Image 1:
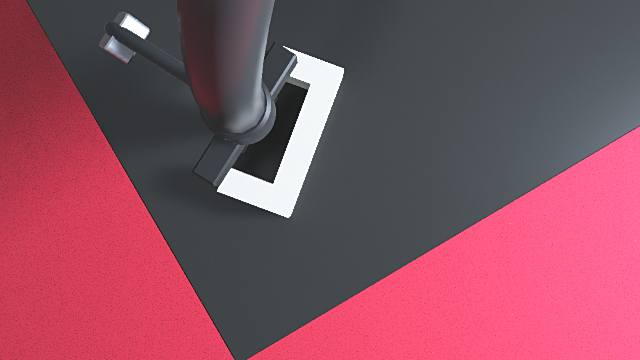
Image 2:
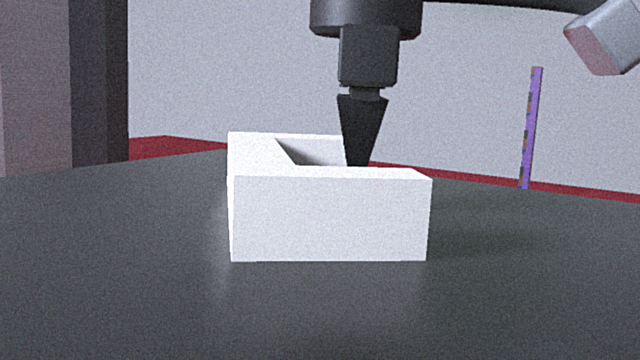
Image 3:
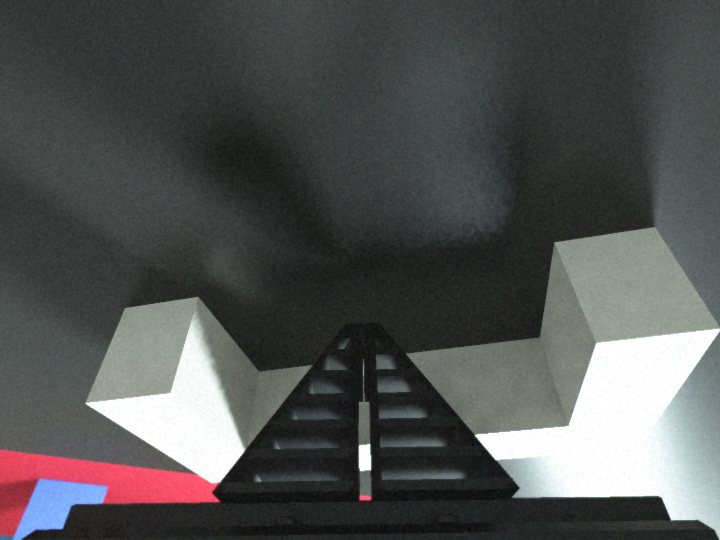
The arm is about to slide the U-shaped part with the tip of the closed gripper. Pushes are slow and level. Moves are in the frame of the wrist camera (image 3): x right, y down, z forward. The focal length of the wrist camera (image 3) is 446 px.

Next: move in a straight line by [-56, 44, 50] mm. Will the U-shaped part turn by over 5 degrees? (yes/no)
yes

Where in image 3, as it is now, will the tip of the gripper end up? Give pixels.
[229, 417]

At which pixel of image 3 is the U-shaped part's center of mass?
[394, 393]

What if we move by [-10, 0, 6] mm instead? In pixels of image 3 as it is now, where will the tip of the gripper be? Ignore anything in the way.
[330, 325]

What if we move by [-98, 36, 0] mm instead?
[45, 444]

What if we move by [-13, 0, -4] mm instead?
[319, 329]
